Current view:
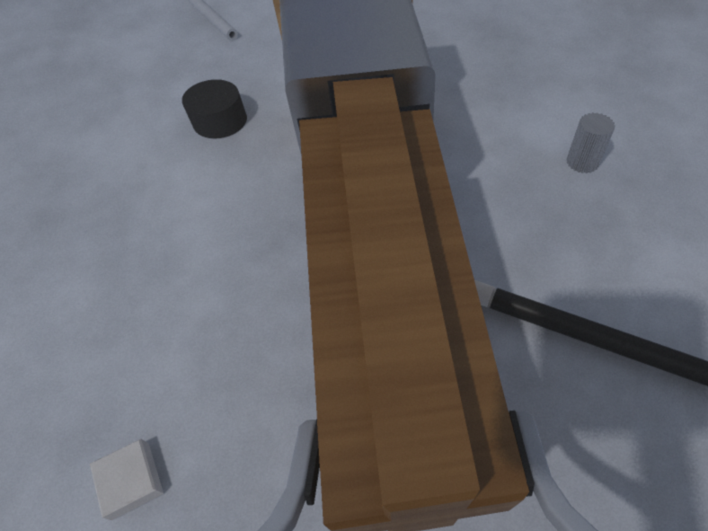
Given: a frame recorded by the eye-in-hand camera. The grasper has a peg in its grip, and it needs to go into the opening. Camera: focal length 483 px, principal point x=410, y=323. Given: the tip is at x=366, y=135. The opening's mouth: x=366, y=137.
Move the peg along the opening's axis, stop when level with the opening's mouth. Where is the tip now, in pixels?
x=363, y=119

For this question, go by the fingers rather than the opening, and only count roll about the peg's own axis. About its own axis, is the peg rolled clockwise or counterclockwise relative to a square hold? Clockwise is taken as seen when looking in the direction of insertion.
Clockwise

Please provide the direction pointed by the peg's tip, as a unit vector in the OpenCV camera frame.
[-0.15, -0.86, 0.48]

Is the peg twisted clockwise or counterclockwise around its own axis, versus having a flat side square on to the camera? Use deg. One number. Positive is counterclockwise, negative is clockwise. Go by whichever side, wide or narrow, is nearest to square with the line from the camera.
-4

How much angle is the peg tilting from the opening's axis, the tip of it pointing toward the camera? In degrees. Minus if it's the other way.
1

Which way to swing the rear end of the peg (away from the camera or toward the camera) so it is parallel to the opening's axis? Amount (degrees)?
Toward, 1°

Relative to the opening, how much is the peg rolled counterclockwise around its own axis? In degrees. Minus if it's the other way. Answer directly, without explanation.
-1

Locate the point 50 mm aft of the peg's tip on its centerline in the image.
x=385, y=256

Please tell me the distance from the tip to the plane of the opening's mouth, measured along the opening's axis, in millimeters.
8 mm

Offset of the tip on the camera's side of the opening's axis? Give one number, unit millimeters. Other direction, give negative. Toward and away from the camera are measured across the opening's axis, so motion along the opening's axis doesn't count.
7

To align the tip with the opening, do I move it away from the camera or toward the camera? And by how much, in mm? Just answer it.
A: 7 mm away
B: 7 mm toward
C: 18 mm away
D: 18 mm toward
A
